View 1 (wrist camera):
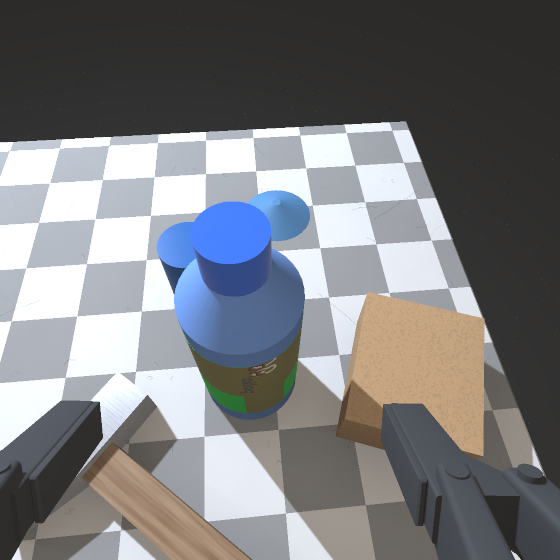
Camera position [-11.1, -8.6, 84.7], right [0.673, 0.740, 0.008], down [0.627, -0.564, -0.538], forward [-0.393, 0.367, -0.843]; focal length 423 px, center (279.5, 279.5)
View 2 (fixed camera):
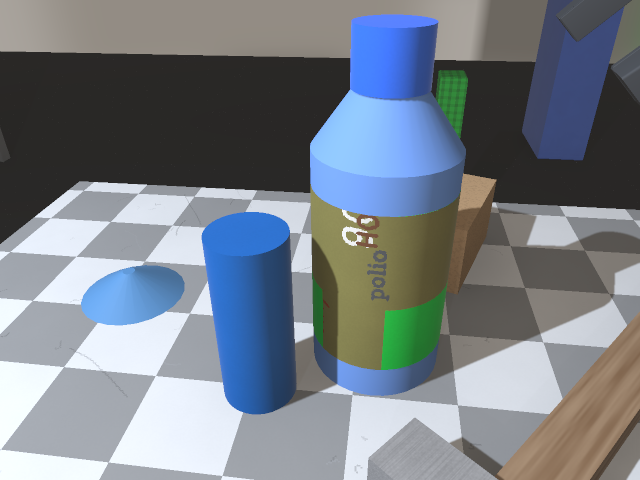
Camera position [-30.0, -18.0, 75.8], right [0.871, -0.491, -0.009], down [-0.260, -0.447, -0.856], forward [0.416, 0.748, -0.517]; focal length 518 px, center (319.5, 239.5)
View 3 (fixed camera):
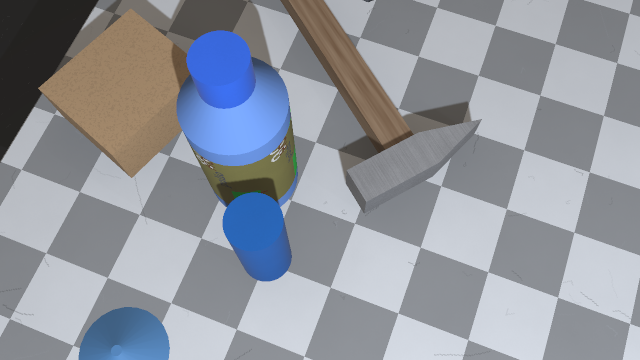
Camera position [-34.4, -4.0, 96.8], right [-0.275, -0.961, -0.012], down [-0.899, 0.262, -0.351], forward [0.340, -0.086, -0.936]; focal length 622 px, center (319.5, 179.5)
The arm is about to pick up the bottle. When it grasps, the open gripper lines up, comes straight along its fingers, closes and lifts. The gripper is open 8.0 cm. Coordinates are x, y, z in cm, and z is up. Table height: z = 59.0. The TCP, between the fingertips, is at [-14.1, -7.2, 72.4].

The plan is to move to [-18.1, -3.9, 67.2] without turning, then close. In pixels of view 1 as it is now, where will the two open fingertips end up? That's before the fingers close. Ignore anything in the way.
[160, 332] and [336, 333]

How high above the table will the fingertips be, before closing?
8.2 cm

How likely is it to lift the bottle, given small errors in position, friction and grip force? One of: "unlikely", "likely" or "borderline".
likely

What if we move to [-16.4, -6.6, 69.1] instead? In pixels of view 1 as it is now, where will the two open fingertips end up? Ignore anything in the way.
[113, 384] and [325, 386]

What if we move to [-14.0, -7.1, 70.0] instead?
[129, 438] and [369, 439]

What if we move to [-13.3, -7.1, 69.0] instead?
[148, 460] and [379, 461]

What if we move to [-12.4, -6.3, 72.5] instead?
[160, 441] and [449, 443]

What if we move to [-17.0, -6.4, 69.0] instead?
[111, 371] and [318, 372]

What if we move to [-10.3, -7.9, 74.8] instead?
[125, 556] and [533, 559]

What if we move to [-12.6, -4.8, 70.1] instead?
[211, 419] and [447, 421]
